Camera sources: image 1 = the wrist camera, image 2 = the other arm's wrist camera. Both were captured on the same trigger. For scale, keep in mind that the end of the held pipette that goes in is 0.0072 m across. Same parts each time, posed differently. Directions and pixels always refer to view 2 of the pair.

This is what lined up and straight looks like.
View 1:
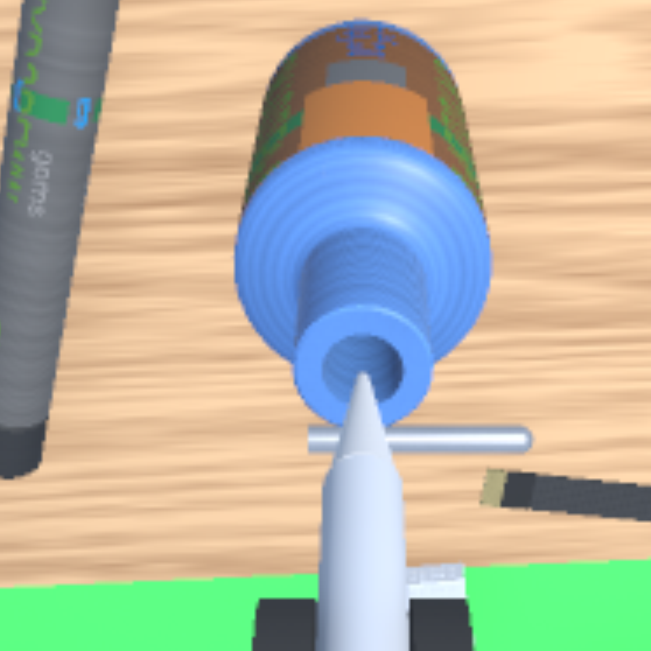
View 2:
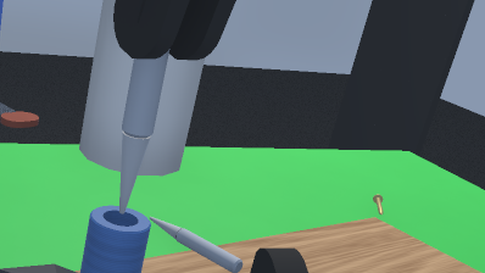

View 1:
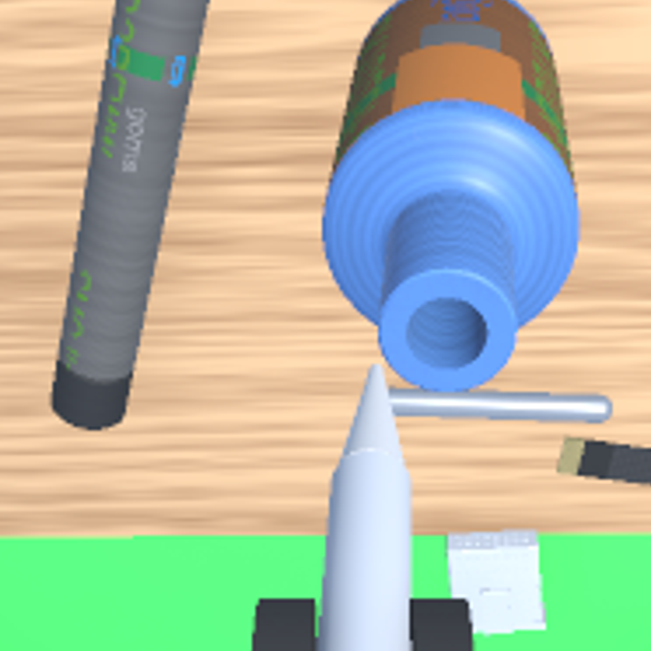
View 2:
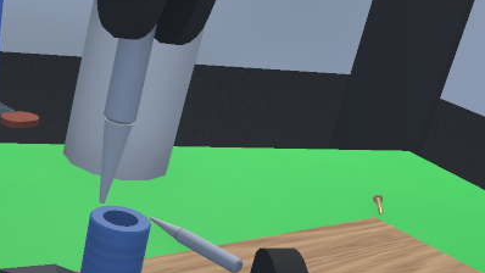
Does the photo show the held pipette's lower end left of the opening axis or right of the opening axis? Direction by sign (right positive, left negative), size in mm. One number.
-6
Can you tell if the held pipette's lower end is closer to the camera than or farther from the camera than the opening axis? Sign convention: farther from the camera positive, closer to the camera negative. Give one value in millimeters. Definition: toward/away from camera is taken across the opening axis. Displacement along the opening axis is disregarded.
-6
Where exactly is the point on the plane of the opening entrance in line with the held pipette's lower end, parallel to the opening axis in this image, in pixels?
(98, 223)
